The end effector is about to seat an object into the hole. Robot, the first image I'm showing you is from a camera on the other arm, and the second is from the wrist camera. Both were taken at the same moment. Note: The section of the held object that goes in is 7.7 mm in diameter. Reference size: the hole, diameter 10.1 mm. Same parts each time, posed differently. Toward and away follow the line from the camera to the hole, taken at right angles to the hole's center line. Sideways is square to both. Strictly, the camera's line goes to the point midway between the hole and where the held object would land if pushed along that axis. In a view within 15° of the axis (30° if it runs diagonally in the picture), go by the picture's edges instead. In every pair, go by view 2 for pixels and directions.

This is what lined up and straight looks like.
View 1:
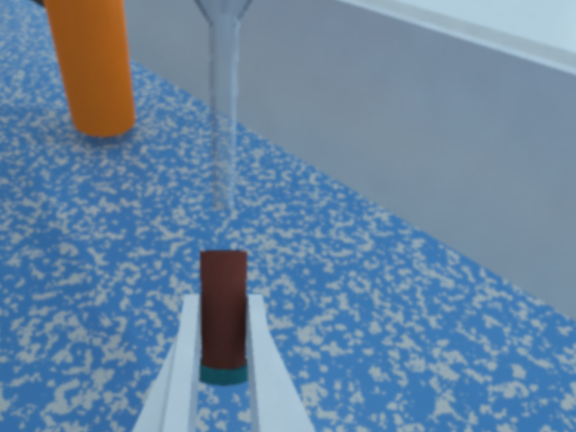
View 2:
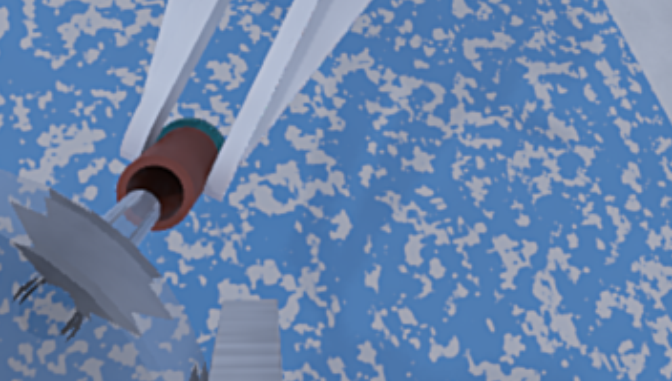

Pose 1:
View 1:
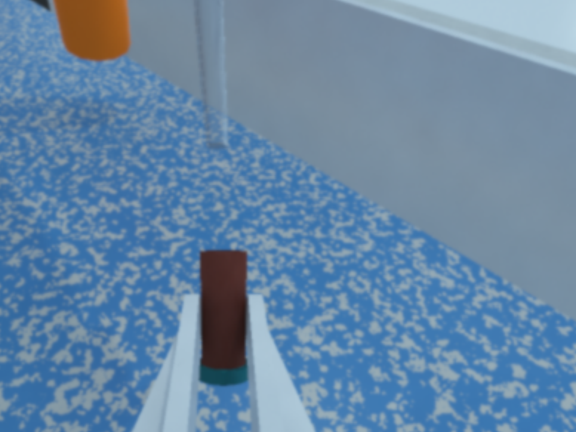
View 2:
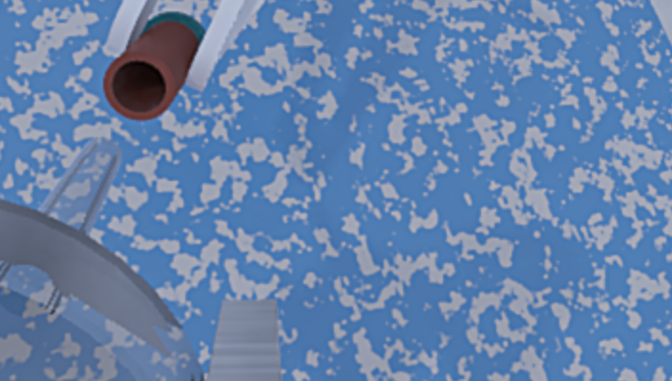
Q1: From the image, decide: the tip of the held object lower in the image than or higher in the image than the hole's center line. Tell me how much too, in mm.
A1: 4.0 mm lower
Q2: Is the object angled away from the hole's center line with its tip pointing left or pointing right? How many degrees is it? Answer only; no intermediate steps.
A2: 4 degrees left

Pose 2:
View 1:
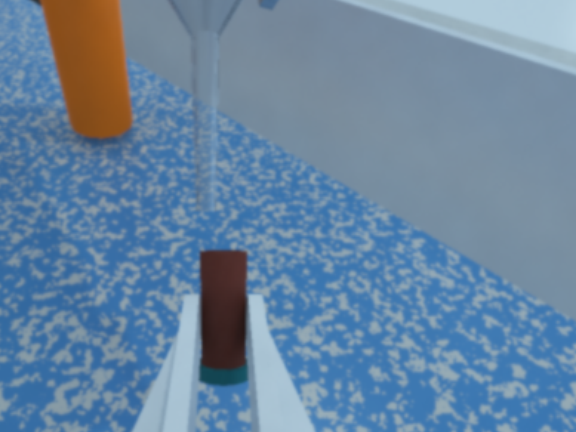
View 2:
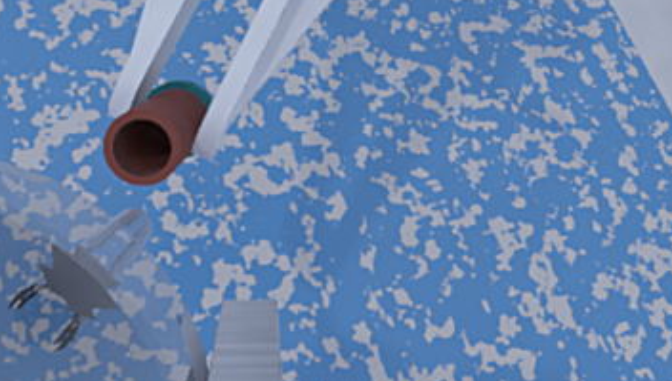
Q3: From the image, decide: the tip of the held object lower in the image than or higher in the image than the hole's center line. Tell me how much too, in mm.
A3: 10.9 mm lower
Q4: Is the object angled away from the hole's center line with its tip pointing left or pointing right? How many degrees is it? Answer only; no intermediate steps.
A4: 1 degree left

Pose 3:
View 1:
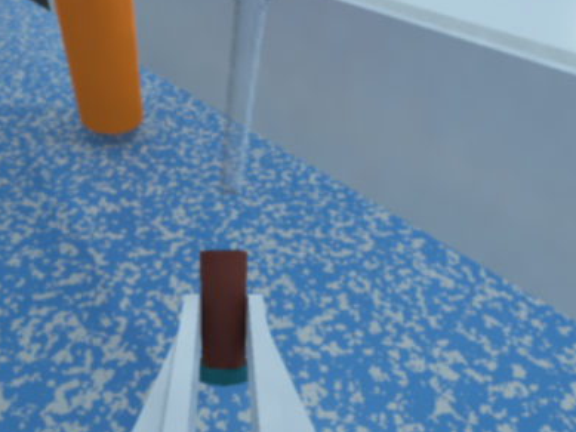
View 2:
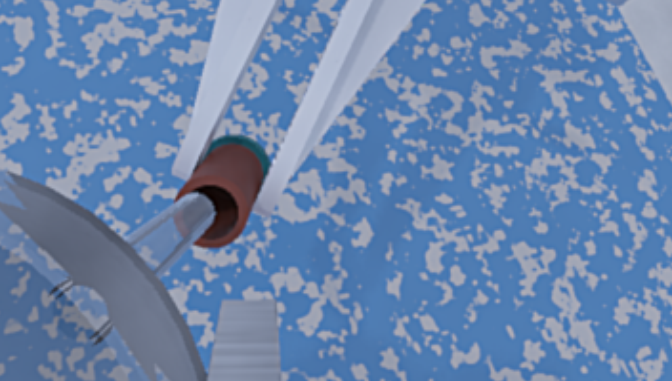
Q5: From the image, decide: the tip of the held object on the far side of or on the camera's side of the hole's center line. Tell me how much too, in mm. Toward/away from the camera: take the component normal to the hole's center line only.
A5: 3.2 mm to the camera's side
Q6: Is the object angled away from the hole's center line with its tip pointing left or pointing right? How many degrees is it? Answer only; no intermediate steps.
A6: 6 degrees right

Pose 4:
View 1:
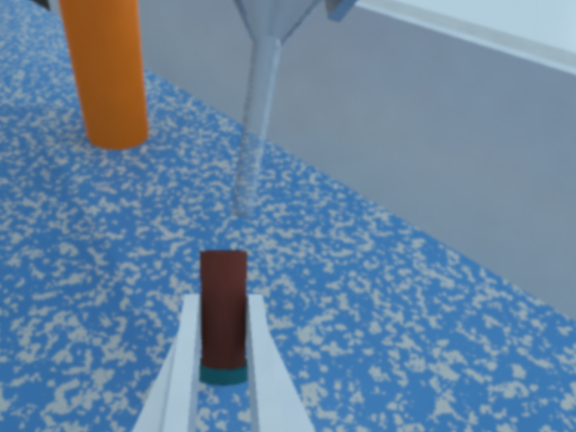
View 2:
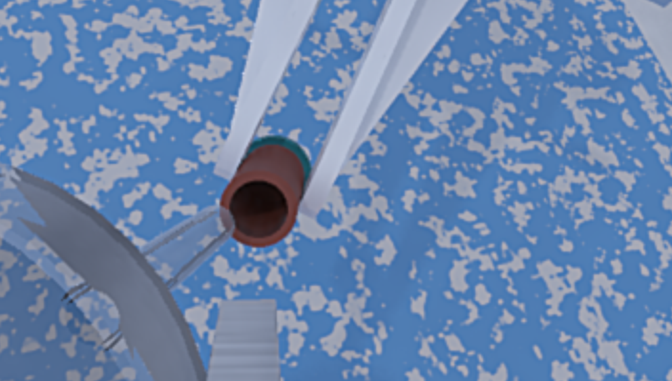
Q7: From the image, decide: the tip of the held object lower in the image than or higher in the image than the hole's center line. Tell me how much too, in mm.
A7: 0.4 mm lower
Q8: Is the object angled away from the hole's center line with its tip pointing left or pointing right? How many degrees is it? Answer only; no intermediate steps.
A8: 9 degrees right
